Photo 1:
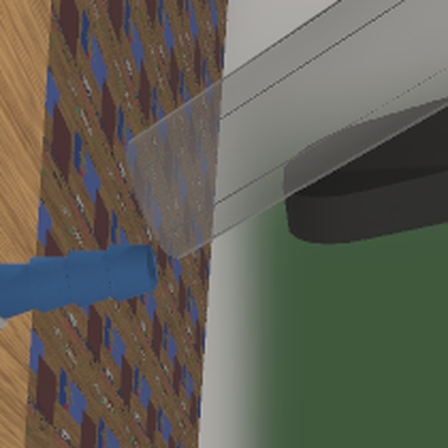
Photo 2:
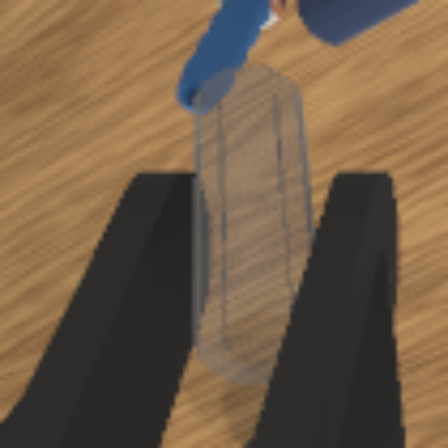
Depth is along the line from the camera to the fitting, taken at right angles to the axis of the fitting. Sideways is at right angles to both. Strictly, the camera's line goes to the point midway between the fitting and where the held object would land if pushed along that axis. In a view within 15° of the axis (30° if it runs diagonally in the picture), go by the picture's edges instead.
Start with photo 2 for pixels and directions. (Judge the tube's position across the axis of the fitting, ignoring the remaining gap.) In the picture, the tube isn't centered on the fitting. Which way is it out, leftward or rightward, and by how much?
Rightward, 4.7 mm
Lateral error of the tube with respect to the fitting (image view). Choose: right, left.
Right
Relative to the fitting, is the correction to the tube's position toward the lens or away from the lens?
Away from the lens
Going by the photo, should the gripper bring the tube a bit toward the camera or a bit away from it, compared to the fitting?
A bit away from the camera, 3.2 mm.
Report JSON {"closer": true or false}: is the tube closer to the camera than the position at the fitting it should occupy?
{"closer": true}
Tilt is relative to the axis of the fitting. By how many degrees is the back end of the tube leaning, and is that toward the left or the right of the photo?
16.0°, toward the right.
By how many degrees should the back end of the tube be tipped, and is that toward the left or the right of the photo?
16.0°, toward the left.
